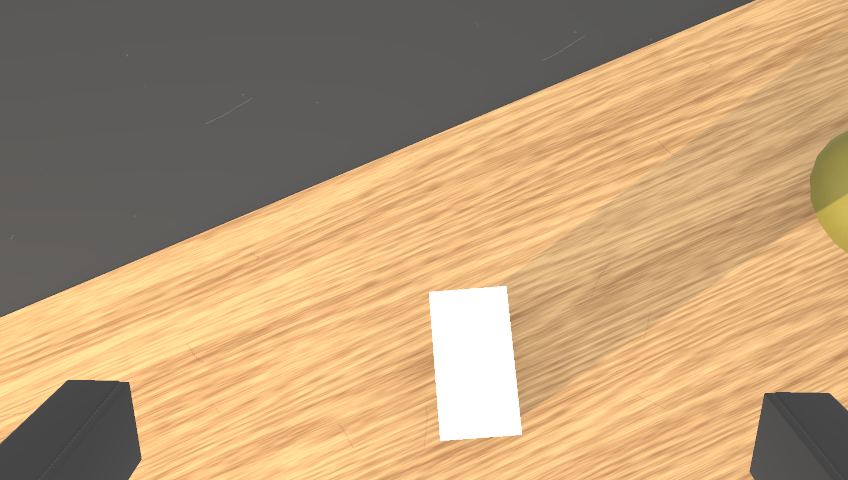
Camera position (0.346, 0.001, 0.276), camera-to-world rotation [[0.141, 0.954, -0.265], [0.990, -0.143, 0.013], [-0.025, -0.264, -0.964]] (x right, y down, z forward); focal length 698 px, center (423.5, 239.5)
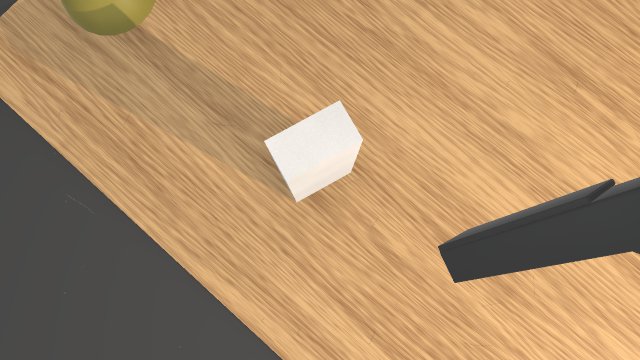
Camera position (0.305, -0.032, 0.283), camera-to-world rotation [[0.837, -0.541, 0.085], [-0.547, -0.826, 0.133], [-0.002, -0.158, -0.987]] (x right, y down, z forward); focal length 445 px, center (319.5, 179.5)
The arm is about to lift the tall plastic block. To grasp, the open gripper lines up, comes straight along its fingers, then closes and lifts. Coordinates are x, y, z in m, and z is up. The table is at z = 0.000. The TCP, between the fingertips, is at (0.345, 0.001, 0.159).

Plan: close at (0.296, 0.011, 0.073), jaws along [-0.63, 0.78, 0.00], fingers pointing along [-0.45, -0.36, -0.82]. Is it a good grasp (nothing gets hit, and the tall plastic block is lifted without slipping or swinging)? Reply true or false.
false
